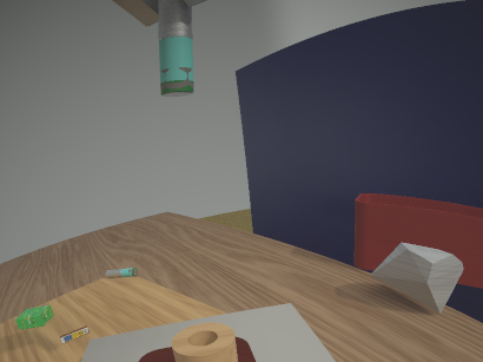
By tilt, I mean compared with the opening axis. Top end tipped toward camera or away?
toward

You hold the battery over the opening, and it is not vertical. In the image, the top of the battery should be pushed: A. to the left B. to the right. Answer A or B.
A

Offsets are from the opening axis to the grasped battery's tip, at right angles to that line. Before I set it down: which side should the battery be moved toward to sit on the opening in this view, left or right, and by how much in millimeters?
Left, 4.1 millimeters

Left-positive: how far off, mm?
-4.1 mm
